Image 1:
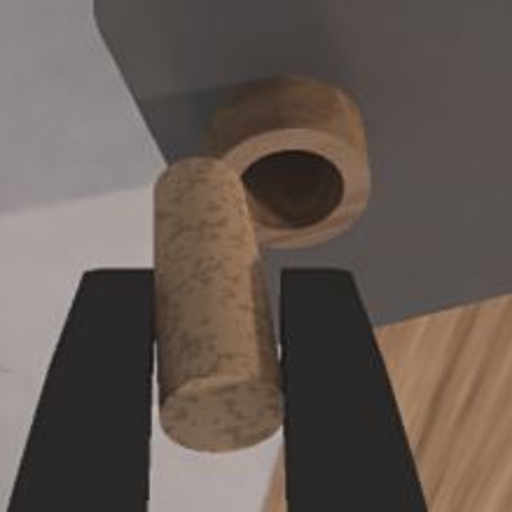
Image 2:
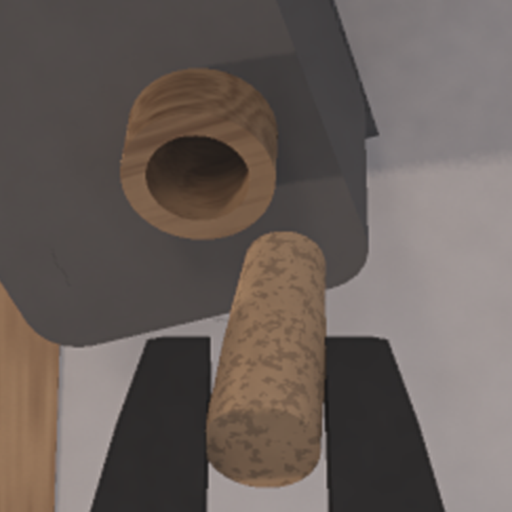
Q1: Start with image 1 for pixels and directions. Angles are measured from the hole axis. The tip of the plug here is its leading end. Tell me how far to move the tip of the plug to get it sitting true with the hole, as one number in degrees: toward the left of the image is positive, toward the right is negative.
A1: -3°

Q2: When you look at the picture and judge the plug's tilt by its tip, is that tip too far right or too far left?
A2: The tip is too far left.

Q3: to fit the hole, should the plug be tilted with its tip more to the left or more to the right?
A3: right

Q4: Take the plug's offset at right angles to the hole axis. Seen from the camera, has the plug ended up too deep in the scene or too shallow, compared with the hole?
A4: Too shallow

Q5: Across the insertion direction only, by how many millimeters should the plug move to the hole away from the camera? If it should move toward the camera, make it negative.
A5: +7.9 mm

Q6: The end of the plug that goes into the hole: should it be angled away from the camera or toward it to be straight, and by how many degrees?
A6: Away from the camera, 2°

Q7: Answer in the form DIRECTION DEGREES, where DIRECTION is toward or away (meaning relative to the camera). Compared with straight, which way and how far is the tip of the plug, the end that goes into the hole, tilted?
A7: toward 2

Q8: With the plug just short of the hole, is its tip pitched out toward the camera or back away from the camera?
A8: Out toward the camera

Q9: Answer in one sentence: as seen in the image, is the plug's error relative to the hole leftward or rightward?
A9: Its error is leftward.

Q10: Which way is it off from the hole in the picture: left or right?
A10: Left

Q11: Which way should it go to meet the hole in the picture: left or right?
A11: Right
